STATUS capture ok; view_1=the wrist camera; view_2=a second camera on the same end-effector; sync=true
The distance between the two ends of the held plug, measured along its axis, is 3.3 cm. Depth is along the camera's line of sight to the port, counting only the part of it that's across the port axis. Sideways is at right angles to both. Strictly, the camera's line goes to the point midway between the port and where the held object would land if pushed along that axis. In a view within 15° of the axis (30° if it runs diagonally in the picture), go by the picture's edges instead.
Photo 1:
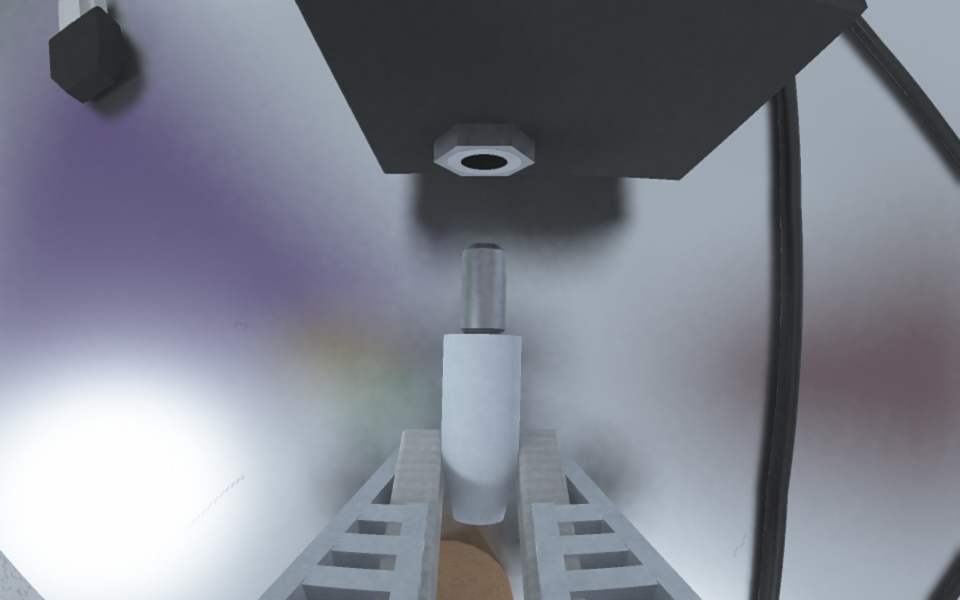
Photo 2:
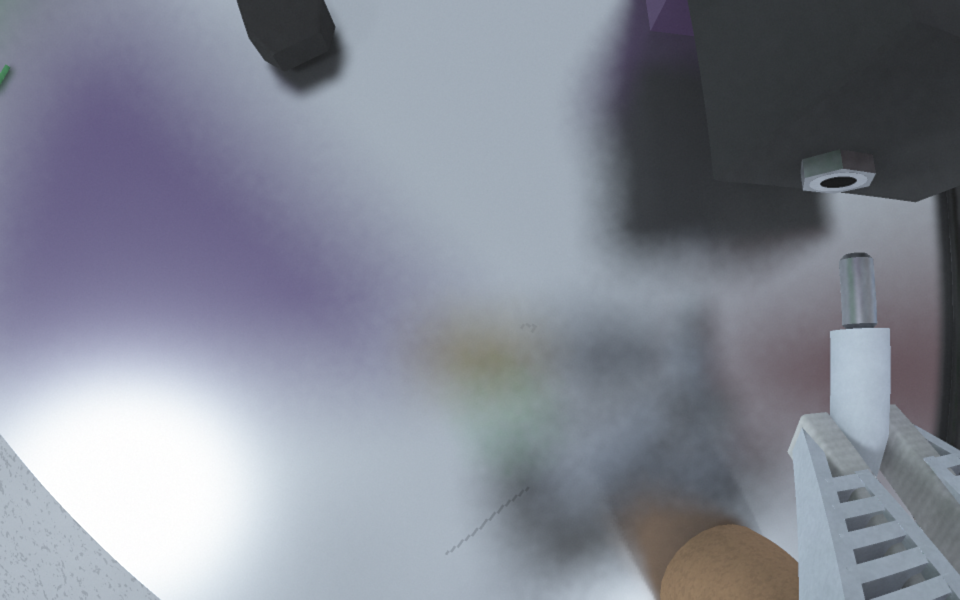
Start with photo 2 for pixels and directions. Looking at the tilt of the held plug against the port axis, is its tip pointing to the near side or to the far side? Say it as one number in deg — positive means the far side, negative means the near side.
+1.4
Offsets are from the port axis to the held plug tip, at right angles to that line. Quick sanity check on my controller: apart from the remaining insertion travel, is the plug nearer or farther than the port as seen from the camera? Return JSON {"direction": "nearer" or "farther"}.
{"direction": "nearer"}
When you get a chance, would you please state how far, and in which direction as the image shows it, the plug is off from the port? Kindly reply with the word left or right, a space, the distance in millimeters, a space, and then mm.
right 1.4 mm
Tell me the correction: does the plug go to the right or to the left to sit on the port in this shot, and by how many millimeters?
To the left, 1.4 millimeters
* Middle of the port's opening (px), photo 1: (484, 161)
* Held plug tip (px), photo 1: (484, 246)
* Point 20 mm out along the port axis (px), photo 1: (483, 314)
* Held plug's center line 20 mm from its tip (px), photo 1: (480, 411)
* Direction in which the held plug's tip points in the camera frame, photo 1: [0.02, -0.99, 0.12]
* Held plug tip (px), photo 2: (855, 255)
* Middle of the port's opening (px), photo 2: (838, 182)
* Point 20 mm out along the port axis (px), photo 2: (850, 312)
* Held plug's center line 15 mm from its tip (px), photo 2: (860, 357)
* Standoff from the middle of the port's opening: 11.7 mm
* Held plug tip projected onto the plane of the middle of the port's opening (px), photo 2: (846, 178)
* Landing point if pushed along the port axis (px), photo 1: (485, 156)
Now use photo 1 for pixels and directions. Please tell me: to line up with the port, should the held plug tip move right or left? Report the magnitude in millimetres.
0.1 mm left
